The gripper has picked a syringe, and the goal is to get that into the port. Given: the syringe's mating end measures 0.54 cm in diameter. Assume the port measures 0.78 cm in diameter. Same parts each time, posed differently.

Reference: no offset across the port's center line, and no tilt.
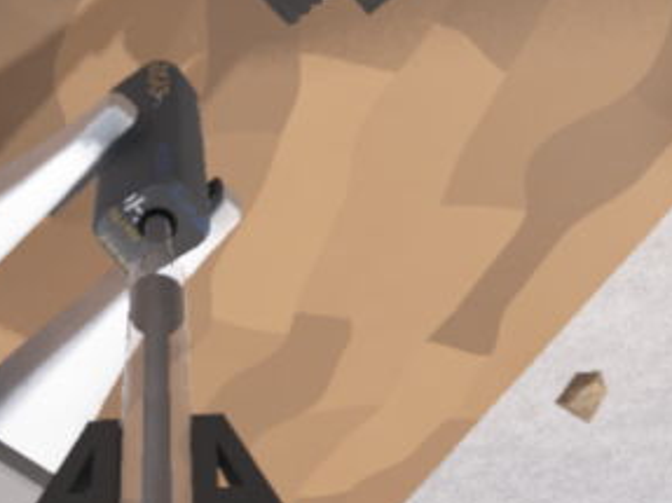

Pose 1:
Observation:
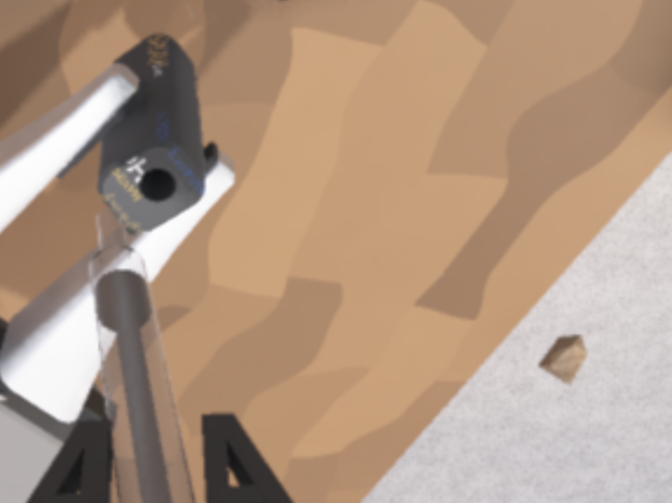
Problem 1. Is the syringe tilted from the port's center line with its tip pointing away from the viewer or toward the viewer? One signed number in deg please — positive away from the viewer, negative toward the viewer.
-1
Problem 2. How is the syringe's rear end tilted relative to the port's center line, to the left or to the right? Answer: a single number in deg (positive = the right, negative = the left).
8
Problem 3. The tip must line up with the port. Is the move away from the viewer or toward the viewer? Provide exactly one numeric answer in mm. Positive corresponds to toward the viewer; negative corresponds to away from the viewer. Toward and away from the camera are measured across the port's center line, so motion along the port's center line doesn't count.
-3.7
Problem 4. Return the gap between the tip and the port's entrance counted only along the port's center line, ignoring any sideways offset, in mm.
18.9 mm

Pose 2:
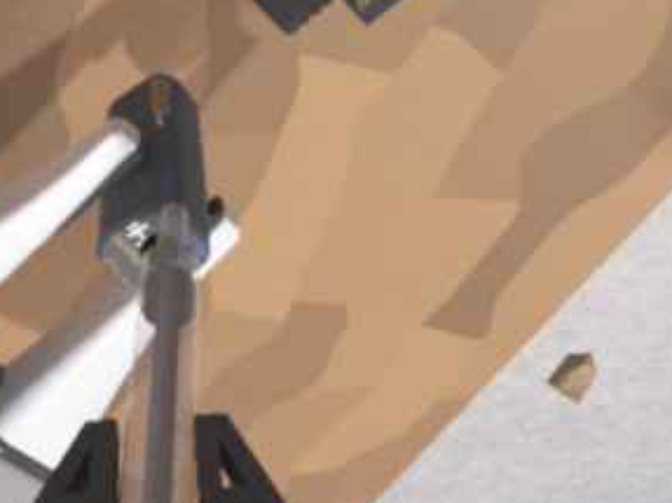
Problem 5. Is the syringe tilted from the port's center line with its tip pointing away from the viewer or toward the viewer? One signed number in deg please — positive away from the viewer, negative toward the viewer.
0
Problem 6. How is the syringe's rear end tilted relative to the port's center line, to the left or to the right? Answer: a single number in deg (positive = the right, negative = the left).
-3
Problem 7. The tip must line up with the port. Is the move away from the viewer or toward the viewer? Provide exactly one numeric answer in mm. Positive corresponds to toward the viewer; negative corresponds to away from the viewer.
-9.8
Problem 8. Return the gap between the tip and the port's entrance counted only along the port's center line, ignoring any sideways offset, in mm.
1.8 mm

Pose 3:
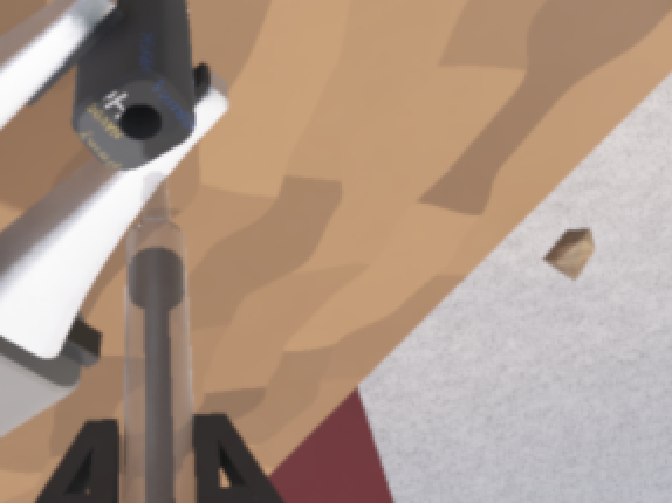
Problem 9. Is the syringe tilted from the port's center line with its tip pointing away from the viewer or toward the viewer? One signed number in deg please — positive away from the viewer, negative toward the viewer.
0
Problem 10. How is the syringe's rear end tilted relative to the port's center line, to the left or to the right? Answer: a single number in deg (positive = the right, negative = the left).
0
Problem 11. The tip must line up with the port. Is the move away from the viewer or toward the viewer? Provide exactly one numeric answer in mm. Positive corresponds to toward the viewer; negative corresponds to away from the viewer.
7.7
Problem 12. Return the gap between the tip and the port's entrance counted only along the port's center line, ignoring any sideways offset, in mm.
6.6 mm

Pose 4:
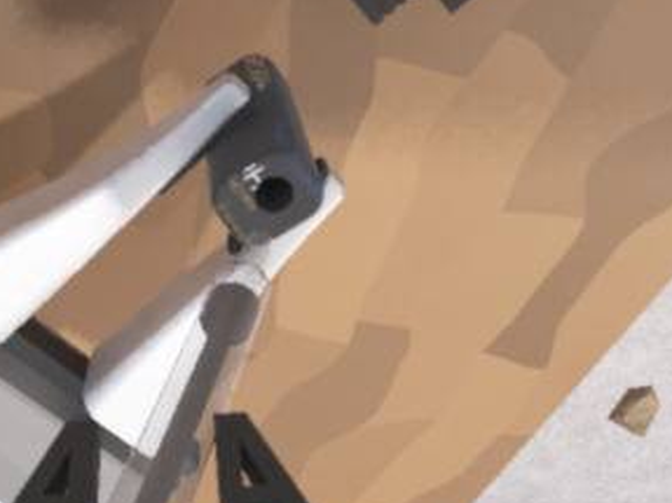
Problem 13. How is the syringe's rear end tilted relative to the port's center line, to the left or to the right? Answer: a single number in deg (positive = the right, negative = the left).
-16
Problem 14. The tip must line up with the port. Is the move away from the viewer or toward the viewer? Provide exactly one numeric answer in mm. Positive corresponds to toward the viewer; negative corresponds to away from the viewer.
2.5
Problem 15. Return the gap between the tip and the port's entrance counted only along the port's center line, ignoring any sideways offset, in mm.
12.3 mm

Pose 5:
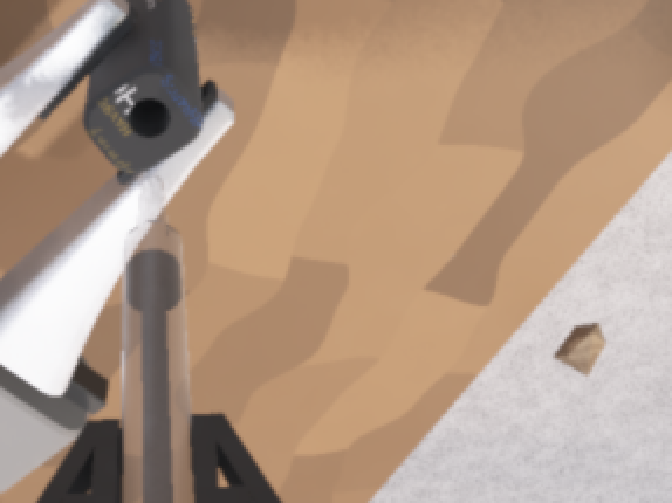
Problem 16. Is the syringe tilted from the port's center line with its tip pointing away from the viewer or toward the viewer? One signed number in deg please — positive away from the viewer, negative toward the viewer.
-10
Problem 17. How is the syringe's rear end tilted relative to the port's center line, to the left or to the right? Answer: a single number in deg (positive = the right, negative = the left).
1
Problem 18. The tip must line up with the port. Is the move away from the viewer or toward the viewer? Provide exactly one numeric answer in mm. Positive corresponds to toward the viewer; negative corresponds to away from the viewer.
7.7
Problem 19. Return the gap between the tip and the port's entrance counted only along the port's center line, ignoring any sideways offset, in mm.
10.7 mm

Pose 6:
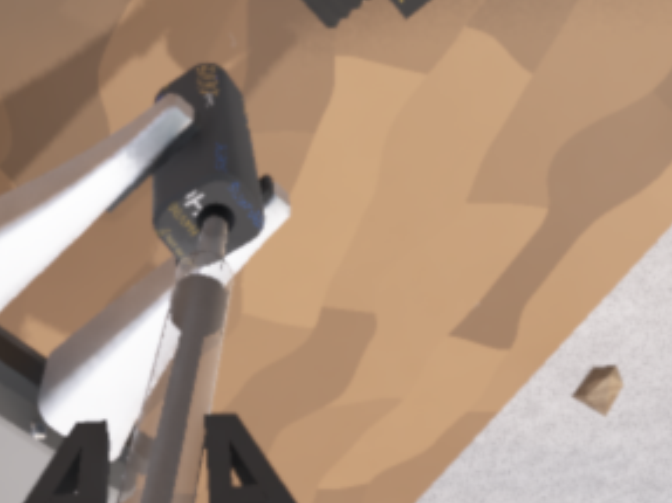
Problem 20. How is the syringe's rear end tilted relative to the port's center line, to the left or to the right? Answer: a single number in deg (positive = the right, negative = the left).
-9
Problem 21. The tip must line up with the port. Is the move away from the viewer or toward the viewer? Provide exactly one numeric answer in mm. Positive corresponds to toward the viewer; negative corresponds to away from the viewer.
-4.2
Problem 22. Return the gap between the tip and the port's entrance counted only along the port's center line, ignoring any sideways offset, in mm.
9.1 mm
